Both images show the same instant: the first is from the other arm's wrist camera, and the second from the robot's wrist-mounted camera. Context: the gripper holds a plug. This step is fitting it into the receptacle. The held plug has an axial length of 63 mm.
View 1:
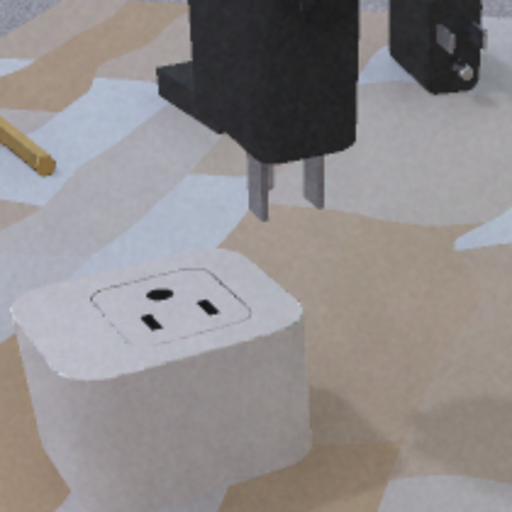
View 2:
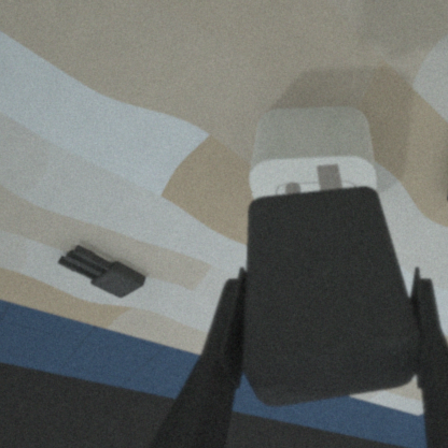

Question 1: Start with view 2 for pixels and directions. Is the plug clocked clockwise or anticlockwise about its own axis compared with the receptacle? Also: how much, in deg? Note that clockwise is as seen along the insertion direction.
0°
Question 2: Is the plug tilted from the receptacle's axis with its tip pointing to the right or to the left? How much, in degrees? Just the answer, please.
Left, 5°
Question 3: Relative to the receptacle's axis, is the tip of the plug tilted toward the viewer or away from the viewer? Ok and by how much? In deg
Away, 1°
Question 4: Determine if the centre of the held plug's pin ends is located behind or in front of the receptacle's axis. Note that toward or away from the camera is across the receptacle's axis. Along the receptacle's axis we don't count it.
In front
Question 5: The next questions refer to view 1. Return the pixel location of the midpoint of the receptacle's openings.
(170, 305)
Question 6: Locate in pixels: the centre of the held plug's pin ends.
(275, 199)
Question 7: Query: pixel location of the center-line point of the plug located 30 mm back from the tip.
(272, 51)
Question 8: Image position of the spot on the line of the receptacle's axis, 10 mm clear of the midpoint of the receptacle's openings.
(164, 260)
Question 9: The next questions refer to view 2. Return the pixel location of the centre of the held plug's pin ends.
(311, 185)
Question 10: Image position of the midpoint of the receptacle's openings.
(318, 210)
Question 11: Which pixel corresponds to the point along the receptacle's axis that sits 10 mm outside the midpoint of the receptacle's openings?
(318, 228)
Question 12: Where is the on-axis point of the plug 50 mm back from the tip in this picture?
(330, 323)
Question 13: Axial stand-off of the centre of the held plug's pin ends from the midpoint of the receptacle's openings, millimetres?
17.2 mm
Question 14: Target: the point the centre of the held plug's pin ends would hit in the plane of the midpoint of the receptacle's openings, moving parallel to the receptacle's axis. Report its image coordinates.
(312, 152)
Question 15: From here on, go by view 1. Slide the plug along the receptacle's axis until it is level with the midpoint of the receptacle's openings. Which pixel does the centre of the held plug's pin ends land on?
(280, 276)
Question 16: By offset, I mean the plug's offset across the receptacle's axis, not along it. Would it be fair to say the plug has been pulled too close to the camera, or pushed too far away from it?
pushed
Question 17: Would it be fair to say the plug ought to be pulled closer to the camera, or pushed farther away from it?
pulled
